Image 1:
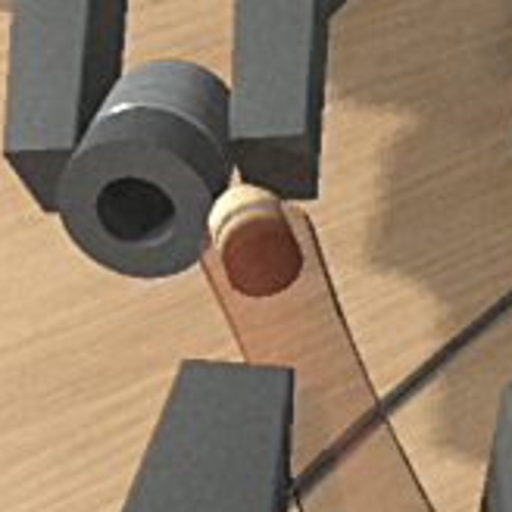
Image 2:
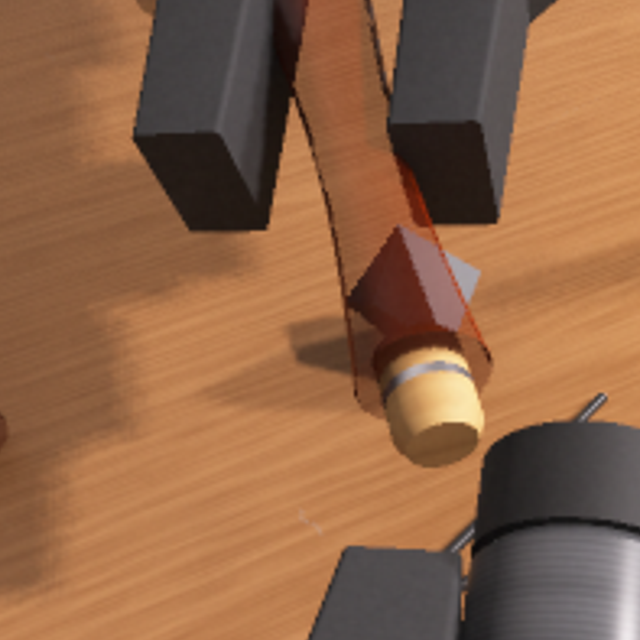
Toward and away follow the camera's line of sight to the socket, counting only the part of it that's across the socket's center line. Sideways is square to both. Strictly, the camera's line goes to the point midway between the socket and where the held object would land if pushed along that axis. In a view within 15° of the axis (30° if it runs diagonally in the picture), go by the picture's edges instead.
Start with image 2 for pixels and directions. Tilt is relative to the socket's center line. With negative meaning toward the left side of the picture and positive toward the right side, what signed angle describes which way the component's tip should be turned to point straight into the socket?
-20.7°
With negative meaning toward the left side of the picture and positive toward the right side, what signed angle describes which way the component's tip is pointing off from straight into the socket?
+20.7°
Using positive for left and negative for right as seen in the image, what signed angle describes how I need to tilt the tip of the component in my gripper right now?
20.7°
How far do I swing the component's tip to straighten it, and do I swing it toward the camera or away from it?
5.4°, away from the camera
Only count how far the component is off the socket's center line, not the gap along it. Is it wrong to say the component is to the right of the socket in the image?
Yes
